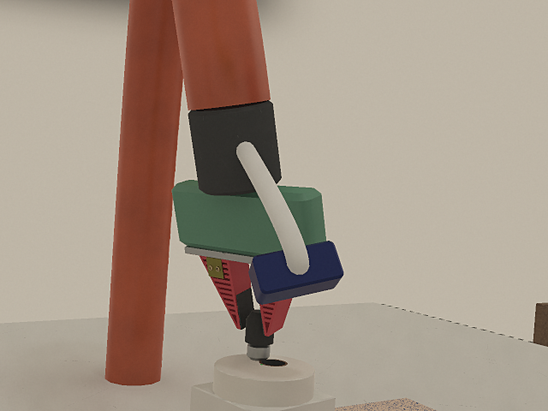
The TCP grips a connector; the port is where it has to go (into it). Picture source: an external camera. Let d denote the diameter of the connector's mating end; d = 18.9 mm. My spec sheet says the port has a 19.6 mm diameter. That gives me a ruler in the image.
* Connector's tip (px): (257, 358)
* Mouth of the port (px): (273, 362)
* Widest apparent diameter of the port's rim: 24 px
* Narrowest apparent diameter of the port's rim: 6 px
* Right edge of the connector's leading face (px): (266, 359)
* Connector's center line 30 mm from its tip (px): (260, 322)
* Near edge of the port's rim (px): (273, 365)
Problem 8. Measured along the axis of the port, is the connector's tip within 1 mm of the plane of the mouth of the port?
Yes
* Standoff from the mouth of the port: 0 mm
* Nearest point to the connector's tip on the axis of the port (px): (273, 362)
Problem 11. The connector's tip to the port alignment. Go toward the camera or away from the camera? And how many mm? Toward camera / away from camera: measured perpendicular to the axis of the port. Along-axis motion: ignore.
Unclear from this view: probably between 18 mm toward and 4 mm toward. I'd look again from closer, or from another side.
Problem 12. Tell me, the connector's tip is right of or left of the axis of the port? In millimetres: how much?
Left, 13 mm
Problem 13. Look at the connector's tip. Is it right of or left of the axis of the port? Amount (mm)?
Left, 13 mm
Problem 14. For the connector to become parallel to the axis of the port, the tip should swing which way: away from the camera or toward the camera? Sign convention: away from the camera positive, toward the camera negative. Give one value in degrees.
-0.5
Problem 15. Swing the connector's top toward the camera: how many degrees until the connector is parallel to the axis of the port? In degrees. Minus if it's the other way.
-0.5
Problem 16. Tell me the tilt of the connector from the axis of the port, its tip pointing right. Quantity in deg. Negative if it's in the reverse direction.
-0.1
